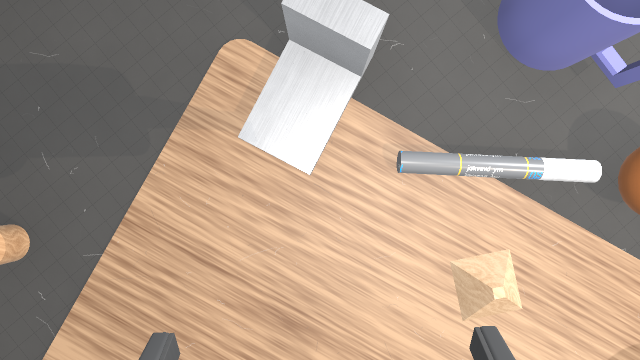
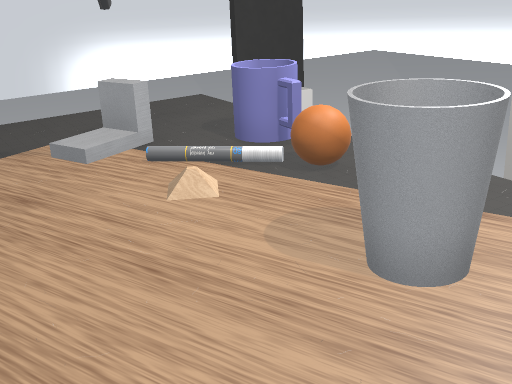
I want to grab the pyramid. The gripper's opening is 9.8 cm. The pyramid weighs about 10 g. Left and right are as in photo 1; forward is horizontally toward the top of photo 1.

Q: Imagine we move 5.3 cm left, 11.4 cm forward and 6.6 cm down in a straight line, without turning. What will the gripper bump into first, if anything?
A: Nothing
